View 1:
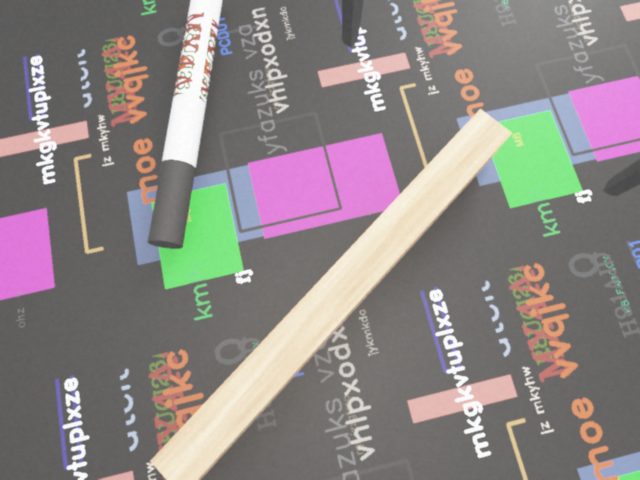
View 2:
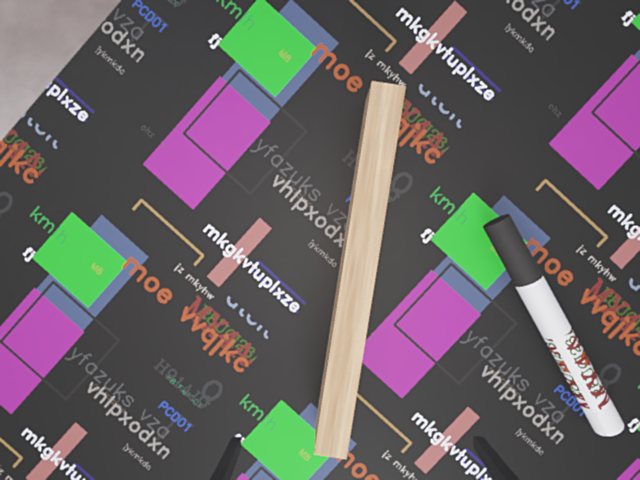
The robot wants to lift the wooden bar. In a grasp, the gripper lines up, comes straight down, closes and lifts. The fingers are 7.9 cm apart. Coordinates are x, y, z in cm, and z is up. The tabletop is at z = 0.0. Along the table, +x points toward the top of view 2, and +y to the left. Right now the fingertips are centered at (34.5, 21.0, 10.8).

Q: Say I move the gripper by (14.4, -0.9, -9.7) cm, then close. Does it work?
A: Yes

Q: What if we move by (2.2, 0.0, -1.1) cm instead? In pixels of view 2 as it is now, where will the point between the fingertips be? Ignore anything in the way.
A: (354, 366)

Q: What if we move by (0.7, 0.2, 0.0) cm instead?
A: (350, 420)

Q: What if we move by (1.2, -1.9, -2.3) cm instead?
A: (400, 381)
